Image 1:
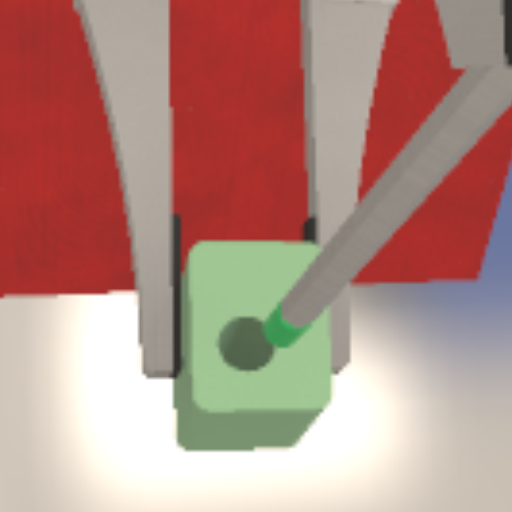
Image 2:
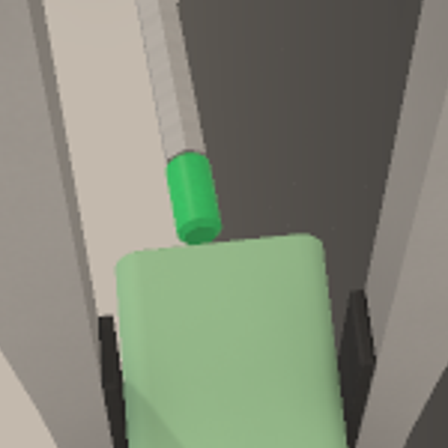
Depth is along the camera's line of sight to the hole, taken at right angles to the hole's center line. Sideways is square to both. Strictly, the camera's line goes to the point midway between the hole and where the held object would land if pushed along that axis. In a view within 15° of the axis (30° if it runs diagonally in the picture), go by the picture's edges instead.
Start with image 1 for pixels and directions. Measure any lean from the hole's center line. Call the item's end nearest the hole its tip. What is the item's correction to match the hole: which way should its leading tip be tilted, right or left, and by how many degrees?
Right, 4 degrees

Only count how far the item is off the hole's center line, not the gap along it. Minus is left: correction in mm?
-5 mm

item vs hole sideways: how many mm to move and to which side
5 mm, left

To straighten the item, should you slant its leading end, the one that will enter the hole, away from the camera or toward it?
away

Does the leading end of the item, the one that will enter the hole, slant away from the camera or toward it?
toward
